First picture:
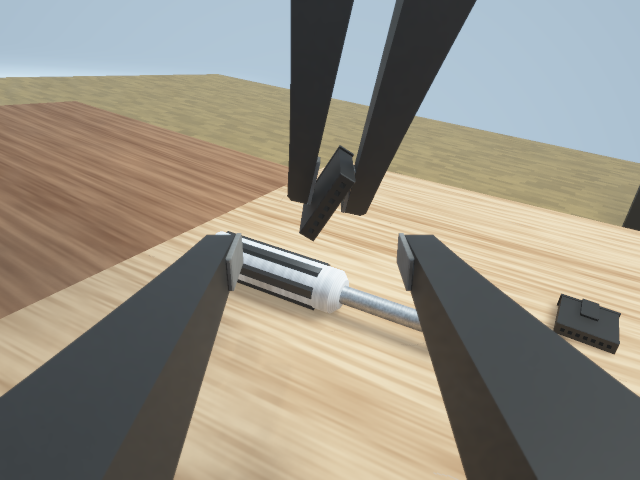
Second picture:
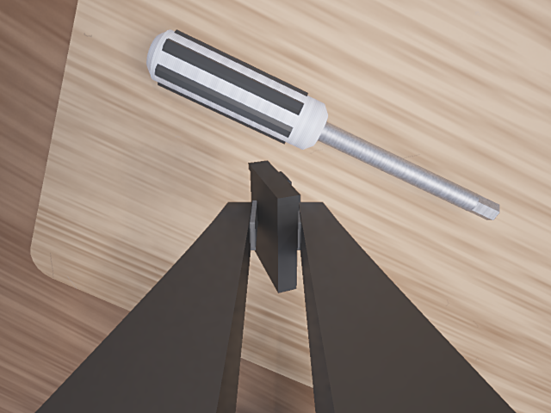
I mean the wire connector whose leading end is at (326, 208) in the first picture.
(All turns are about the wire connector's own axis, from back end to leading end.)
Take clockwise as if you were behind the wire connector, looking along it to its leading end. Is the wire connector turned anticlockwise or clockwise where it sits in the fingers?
anticlockwise

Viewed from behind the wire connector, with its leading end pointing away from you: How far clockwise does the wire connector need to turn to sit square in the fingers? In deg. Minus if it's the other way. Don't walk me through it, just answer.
20

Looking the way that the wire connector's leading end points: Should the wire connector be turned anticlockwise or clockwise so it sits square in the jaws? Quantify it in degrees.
20 degrees clockwise

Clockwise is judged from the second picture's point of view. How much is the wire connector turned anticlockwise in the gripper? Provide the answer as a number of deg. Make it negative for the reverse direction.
20
